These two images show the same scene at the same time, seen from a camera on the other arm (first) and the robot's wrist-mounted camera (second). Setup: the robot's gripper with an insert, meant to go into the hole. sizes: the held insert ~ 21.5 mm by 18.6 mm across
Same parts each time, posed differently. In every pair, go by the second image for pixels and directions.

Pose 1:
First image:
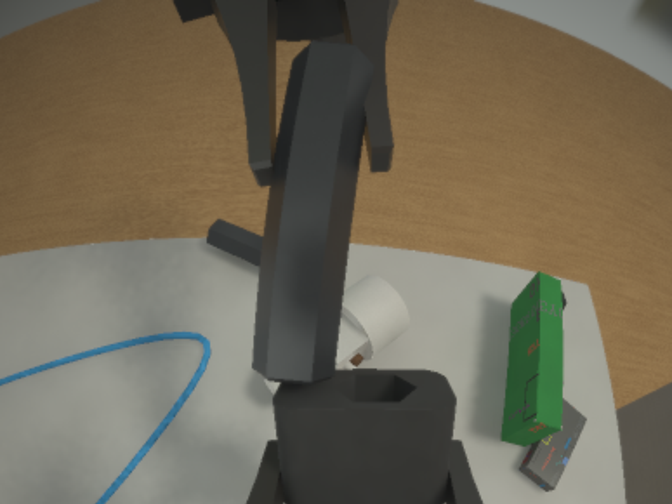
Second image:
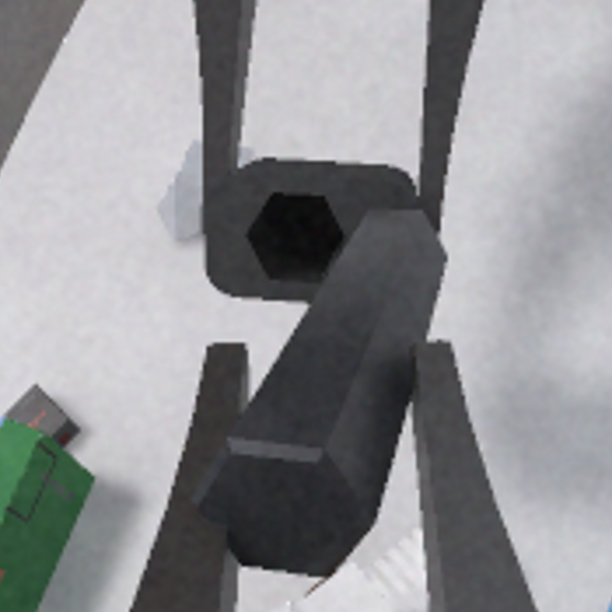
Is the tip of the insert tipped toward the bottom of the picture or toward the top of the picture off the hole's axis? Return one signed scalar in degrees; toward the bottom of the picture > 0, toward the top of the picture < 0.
-8.3

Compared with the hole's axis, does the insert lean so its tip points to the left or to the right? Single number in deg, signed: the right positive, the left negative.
7.3

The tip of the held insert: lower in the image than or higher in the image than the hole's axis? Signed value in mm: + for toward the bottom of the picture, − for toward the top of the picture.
1.7
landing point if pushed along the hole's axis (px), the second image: [397, 248]

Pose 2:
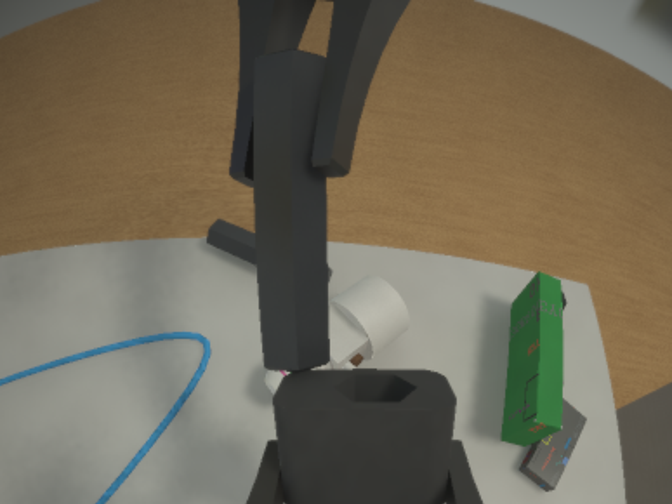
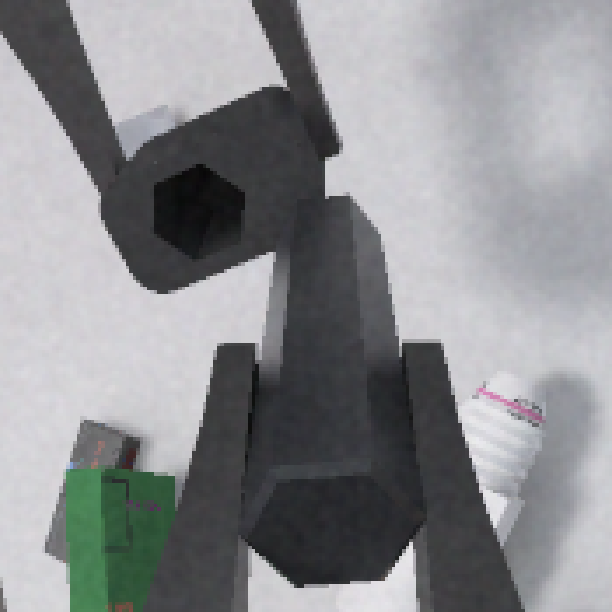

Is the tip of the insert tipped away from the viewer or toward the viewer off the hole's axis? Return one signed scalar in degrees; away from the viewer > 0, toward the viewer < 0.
-0.2

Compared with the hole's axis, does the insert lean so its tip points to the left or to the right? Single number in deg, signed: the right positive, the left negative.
-0.1
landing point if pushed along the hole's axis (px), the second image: [328, 234]

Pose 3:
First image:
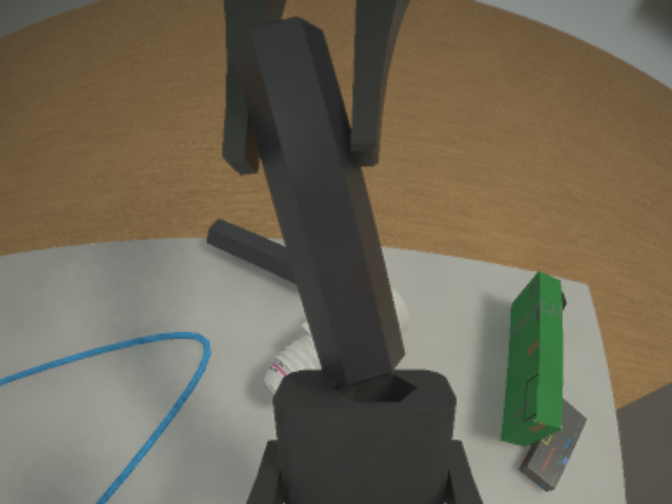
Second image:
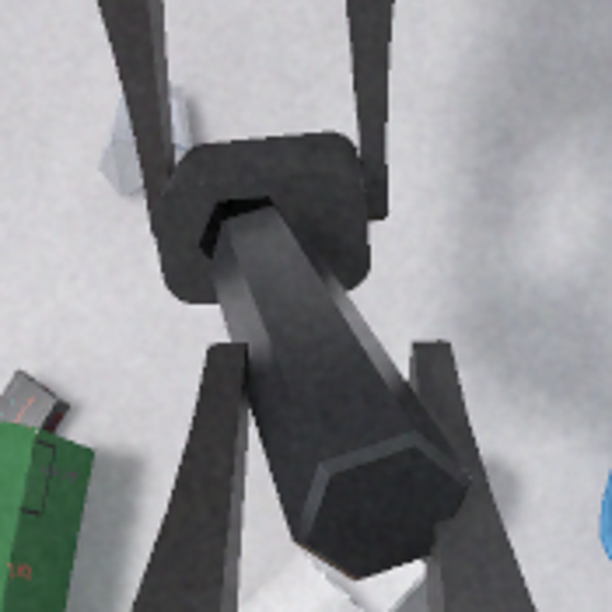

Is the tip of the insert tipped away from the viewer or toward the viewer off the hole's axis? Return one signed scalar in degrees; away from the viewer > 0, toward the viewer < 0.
5.8

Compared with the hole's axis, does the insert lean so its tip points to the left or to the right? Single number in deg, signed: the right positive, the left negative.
-12.4

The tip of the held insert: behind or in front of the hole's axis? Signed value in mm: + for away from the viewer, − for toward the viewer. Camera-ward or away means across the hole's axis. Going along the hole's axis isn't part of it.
0.2
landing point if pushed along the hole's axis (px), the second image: [260, 244]

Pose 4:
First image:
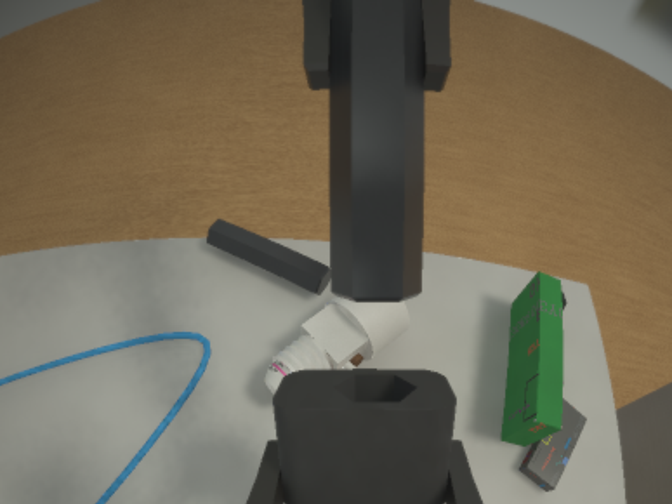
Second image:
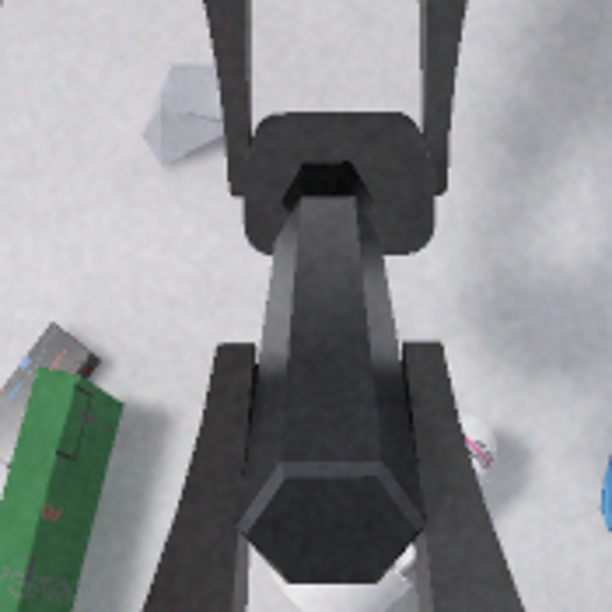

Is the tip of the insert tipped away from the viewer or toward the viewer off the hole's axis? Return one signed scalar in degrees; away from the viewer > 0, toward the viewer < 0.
0.0

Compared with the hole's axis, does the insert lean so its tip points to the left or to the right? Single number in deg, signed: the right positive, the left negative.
0.0

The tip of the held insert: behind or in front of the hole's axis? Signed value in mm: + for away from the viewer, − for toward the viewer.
0.0
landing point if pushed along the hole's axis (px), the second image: [327, 200]
